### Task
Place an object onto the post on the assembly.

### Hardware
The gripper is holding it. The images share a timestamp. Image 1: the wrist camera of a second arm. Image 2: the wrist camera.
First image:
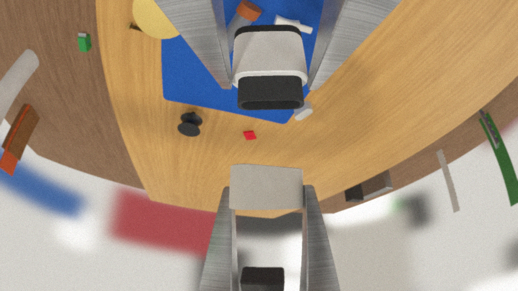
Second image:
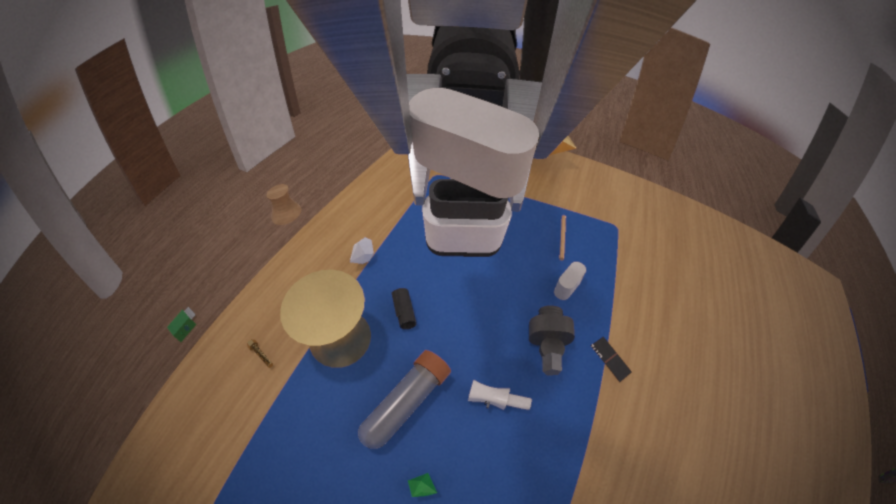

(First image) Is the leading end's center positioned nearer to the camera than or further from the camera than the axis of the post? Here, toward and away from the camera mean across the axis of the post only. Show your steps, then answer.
The first image: leading end at (268, 168), post at (270, 105)
The second image: leading end at (469, 163), post at (469, 190)
Let g be the gap along the axis, d the offset away from the first image's camera, and s the offset to the right in the first image
s ≈ -2.0 mm
In the first image it looks 31.0 mm out along the axis: 0.91 g + 0.42 d = 31.0
In the second image it looks 8.8 mm out along the axis: 0.56 g - 0.83 d + 0.09 s = 8.8
Solving: g = 29.8 mm, d = 9.3 mm
Answer: Further
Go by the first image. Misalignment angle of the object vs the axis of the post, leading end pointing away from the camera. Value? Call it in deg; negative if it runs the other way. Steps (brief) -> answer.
If it were straight, the object would be seen about 84° from end-on
It's seen about 81° from end-on
Its back end leans 84 - 81 = 3° nearer to the camera, so its leading end points further from the camera
Answer: 3
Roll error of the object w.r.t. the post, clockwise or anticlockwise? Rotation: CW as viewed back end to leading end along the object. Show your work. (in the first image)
Across its leading end, its midline runs from (231, 165) to (299, 170)
Matched to the post, that would run from (230, 168) to (306, 168)
So it's rolled about 28° clockwise
Answer: Clockwise
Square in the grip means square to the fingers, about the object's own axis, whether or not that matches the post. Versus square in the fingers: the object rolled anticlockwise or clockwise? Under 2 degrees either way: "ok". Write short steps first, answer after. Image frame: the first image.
Across its leading end, its midline runs from (231, 165) to (299, 170)
Square in the fingers, that would run from (230, 168) to (306, 168)
So it's rolled about 28° clockwise
Answer: Clockwise
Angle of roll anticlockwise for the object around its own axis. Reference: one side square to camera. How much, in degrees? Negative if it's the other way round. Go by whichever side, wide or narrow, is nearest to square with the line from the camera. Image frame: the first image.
-28
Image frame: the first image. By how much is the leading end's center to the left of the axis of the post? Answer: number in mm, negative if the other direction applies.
2.0
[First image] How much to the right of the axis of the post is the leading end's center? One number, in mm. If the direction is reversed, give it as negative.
-2.0
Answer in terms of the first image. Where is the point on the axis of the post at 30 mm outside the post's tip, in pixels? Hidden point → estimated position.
(272, 166)
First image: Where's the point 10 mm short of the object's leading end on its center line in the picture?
(268, 188)
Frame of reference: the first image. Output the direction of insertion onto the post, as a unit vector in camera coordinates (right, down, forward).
[-0.01, -0.97, 0.23]
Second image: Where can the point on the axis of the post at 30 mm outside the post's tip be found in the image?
(474, 141)
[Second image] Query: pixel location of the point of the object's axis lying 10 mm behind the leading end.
(470, 141)
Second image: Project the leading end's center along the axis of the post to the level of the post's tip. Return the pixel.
(464, 210)
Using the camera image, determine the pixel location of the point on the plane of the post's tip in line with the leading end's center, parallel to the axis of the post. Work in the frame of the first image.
(267, 112)
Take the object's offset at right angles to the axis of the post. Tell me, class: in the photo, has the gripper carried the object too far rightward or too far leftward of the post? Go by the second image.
It has carried it too far leftward.
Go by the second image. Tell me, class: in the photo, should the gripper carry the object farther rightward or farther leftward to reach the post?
It should carry it farther rightward.
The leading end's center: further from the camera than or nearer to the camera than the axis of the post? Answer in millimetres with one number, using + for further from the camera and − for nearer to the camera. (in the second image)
-9.4
